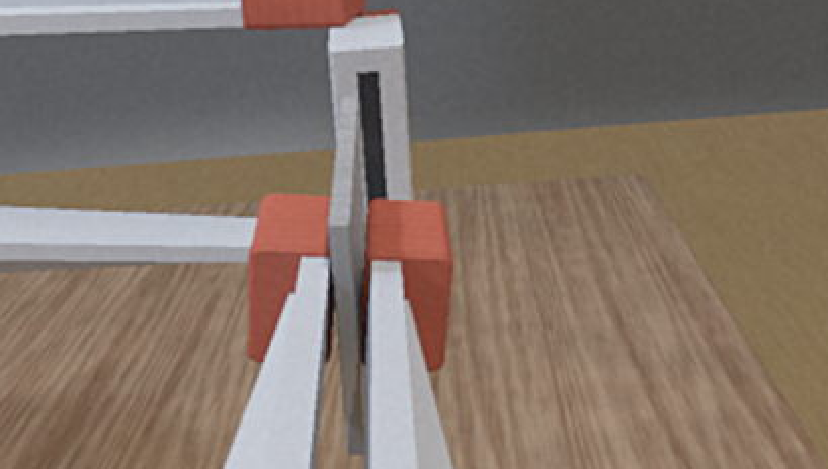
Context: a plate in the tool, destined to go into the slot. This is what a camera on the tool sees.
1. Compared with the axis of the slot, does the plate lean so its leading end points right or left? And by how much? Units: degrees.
1.1° right
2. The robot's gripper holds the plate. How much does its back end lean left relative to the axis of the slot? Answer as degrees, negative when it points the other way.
1.1
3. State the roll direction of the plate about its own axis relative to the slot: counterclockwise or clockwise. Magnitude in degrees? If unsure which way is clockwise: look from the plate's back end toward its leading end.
0.6° clockwise
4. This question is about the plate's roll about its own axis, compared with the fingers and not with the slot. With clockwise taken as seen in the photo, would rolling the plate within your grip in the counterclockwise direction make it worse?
Yes
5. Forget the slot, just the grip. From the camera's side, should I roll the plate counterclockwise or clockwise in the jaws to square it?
clockwise
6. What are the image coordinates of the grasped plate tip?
(356, 192)
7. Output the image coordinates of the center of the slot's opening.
(374, 165)
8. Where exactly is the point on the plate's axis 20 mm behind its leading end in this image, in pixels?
(353, 250)
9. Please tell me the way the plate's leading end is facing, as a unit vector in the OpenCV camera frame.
[0.04, -0.43, 0.90]
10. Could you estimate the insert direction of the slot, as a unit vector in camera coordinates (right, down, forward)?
[0.02, -0.42, 0.91]
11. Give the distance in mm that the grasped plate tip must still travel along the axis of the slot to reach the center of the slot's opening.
11.2 mm
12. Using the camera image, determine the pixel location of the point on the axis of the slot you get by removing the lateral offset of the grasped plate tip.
(375, 192)
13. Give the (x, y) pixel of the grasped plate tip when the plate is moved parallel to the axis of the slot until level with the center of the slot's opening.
(356, 165)
